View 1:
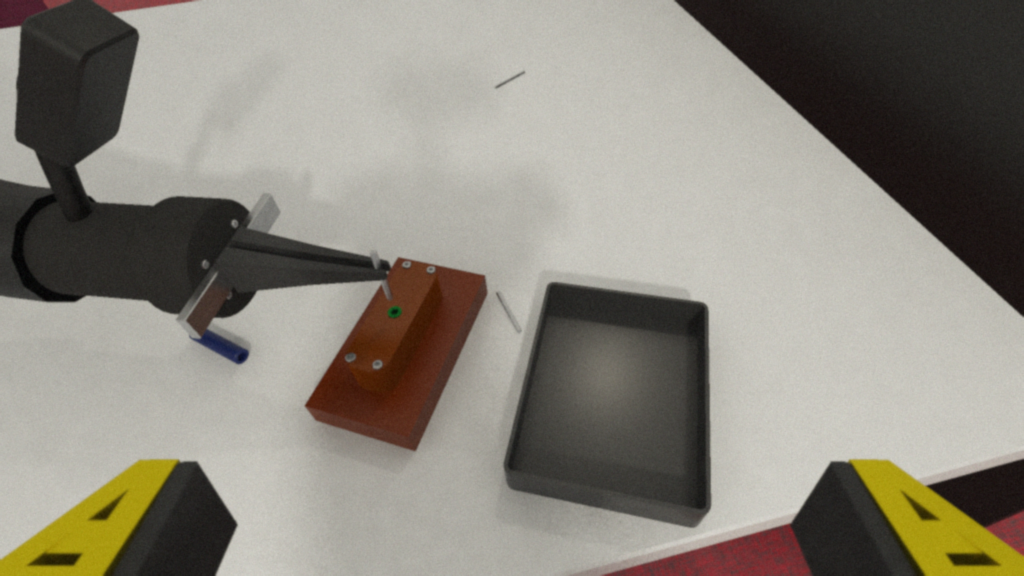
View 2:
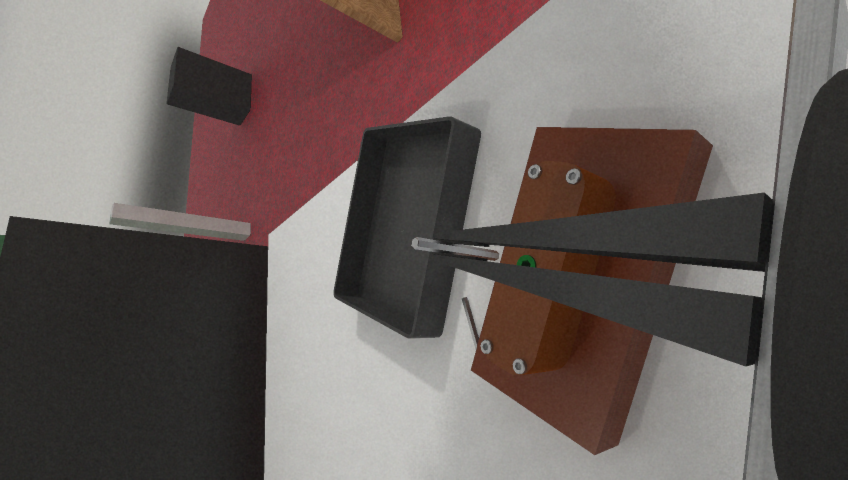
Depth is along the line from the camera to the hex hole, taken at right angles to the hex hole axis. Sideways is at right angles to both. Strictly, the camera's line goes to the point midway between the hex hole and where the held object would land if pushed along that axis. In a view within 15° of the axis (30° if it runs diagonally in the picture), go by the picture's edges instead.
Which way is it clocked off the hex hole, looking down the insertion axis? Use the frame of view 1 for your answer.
Counterclockwise
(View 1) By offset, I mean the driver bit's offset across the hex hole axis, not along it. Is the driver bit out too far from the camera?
No
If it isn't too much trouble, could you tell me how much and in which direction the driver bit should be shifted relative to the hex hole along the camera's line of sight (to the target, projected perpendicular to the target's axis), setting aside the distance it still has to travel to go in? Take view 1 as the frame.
3 mm away from the camera
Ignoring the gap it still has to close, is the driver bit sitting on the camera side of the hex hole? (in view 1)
Yes
